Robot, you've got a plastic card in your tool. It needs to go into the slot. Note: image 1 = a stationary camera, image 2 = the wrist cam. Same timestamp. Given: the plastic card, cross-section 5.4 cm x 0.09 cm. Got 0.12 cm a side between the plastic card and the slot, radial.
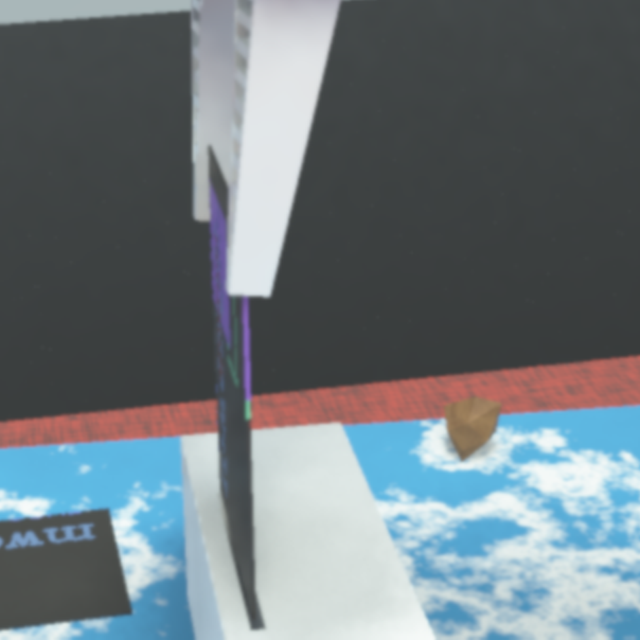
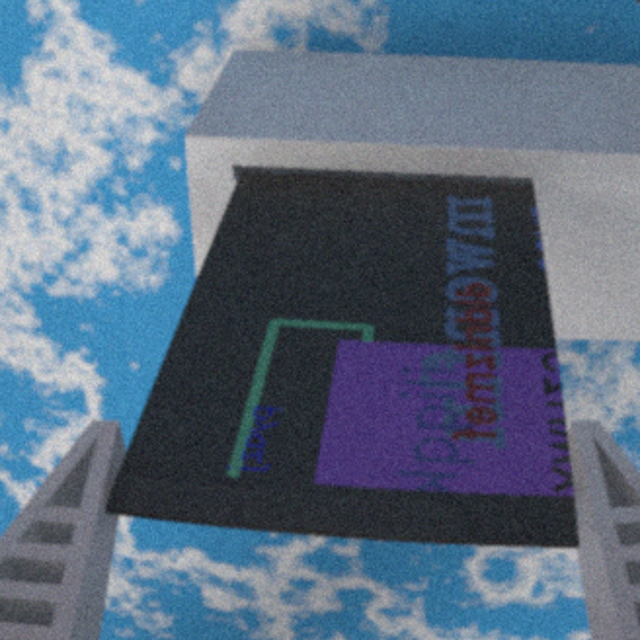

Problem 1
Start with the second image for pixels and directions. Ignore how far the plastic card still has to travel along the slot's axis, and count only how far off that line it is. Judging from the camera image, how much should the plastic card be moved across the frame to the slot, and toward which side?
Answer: 1 mm toward the left
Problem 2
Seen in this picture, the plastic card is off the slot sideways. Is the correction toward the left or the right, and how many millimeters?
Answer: Toward the left, 1 mm
